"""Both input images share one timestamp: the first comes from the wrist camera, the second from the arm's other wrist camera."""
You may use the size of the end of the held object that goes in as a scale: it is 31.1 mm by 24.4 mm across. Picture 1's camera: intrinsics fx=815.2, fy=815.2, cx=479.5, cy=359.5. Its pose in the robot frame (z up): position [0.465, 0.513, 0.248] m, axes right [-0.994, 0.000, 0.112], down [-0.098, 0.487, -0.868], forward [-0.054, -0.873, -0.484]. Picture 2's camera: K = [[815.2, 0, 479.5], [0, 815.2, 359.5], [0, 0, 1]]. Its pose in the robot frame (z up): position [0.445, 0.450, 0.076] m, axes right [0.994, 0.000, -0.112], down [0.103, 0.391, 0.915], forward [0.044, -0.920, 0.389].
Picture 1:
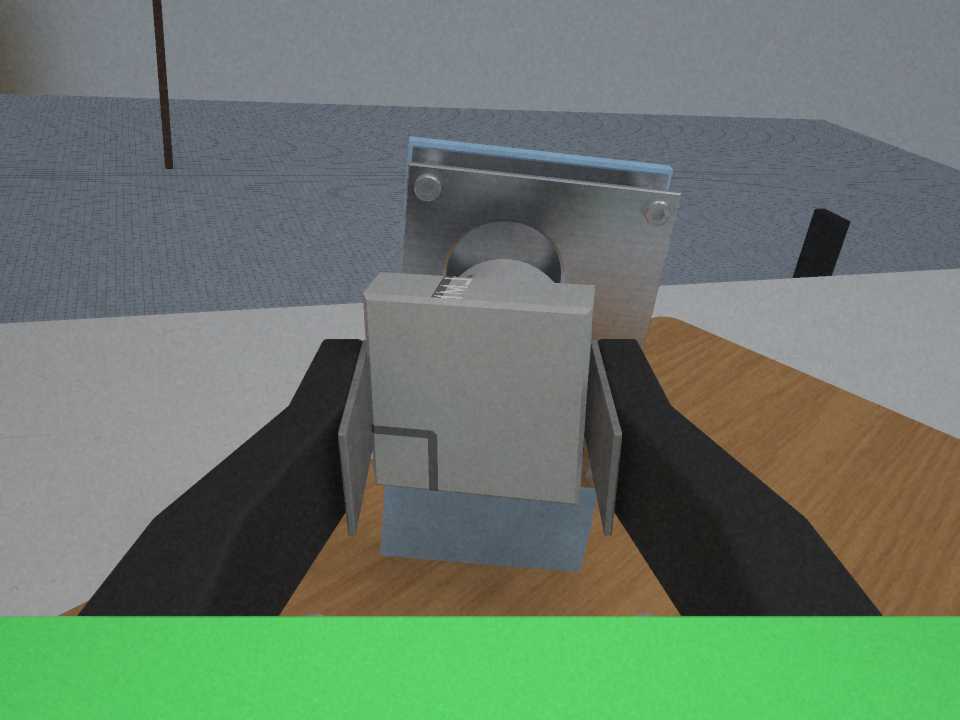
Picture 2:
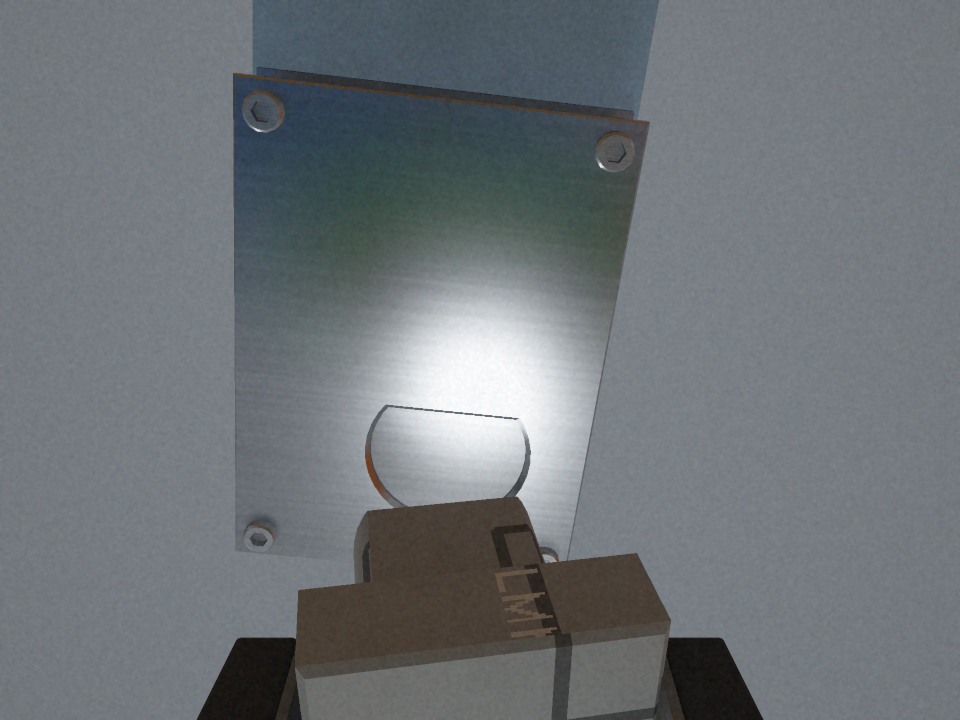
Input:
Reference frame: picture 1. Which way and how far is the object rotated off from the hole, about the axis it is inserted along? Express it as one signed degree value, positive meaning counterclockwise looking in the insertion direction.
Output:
+6°

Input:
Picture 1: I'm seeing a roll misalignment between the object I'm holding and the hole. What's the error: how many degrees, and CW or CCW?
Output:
6° CCW

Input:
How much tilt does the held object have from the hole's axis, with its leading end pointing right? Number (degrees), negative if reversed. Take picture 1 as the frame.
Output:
9

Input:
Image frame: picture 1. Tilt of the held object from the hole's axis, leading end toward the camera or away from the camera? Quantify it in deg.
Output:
away, 5°

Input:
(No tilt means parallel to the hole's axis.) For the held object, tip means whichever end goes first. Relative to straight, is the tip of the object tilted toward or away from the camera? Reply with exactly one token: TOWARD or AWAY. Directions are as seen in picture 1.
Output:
AWAY

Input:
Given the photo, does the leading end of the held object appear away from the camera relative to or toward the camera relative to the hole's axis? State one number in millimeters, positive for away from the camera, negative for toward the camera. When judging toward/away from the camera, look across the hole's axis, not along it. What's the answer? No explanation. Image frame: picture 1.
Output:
-1.2

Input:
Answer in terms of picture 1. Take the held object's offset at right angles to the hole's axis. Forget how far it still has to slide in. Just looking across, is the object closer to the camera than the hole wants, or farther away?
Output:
closer

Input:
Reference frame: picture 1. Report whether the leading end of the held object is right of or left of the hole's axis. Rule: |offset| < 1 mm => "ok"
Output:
ok

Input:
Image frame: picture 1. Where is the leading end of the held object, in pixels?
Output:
(505, 319)

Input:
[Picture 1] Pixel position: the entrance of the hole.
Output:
(503, 277)

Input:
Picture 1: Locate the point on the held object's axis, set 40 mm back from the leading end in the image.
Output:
(478, 394)

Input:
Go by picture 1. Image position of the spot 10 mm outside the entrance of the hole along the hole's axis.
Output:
(504, 292)

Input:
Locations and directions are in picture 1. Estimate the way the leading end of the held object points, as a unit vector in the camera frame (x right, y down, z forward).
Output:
[0.16, -0.42, 0.89]

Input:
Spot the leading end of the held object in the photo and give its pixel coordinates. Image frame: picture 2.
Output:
(444, 544)

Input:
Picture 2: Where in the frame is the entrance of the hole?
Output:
(447, 456)

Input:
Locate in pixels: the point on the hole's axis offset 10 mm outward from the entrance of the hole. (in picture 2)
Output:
(446, 481)

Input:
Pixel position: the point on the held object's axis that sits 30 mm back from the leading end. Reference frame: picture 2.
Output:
(470, 682)

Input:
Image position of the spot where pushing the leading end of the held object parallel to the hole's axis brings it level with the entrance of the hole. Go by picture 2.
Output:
(449, 461)

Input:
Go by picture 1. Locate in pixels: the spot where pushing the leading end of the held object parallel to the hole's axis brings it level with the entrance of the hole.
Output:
(502, 273)
